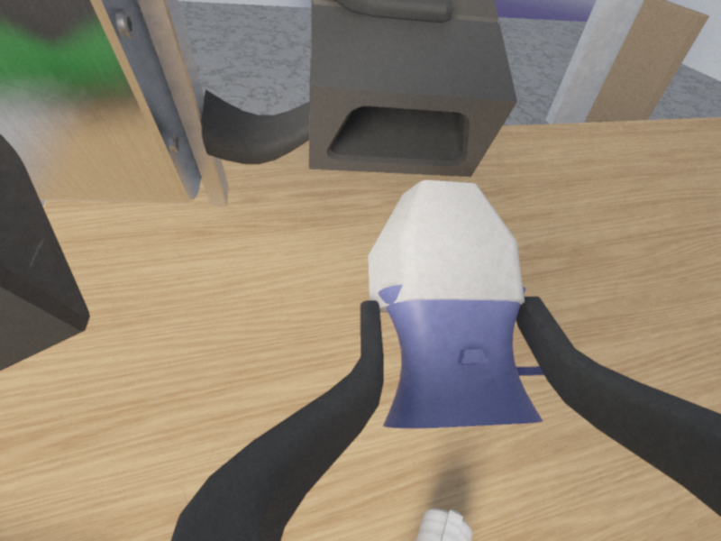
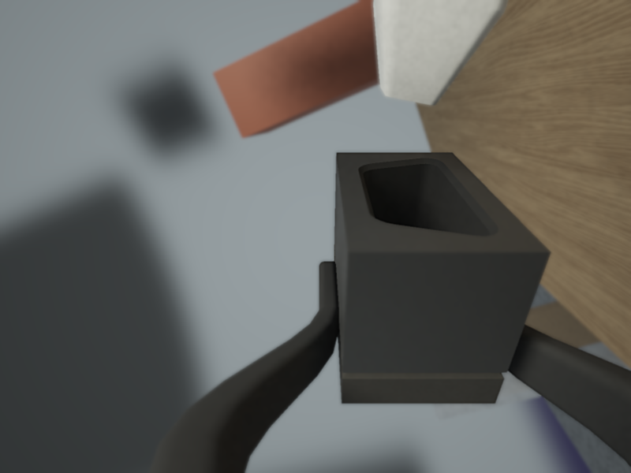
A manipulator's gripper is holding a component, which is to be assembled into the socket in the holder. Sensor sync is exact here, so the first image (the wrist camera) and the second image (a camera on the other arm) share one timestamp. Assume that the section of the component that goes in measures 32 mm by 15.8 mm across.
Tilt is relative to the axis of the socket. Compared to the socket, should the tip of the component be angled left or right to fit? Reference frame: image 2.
Right.

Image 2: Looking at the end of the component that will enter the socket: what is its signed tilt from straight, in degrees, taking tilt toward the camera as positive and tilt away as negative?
2°

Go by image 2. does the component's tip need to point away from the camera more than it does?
yes

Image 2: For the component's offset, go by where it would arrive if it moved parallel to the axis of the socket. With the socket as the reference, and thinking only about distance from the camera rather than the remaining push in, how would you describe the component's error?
Further from the camera than the target

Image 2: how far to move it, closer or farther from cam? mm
closer, 6.7 mm

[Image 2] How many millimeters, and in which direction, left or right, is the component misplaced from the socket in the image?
3.8 mm, left
